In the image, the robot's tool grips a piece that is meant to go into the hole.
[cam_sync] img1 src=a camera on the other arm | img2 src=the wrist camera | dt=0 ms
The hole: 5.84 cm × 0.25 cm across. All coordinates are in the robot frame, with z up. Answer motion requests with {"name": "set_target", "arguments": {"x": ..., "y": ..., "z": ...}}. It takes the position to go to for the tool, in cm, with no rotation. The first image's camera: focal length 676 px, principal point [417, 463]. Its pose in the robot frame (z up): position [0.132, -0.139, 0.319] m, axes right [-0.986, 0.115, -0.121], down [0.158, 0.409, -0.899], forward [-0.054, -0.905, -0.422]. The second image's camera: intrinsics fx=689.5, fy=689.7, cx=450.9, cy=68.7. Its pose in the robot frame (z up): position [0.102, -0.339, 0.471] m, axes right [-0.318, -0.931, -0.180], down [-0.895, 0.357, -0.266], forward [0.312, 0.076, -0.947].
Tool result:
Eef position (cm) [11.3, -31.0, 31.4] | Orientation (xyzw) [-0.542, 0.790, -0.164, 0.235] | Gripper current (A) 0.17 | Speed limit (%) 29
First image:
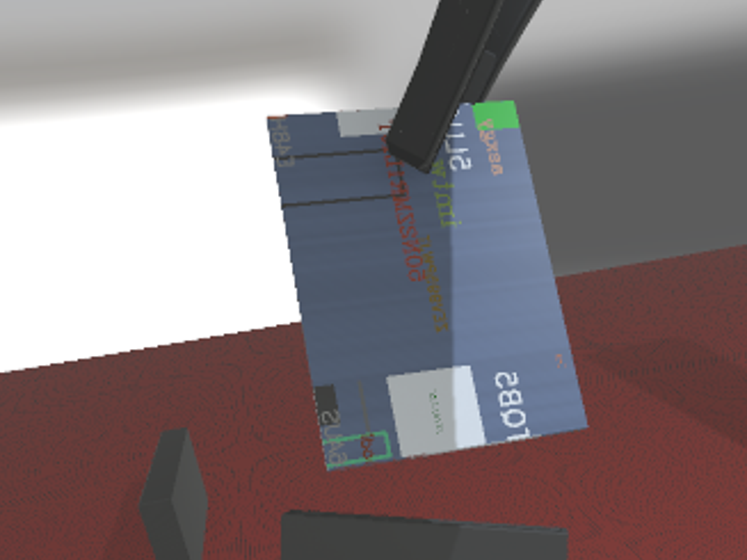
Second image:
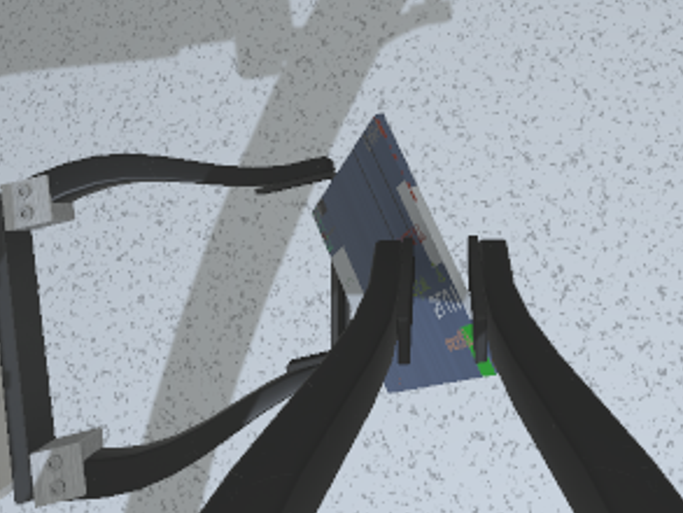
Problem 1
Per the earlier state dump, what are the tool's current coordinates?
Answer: [11.3, -31.0, 31.4]
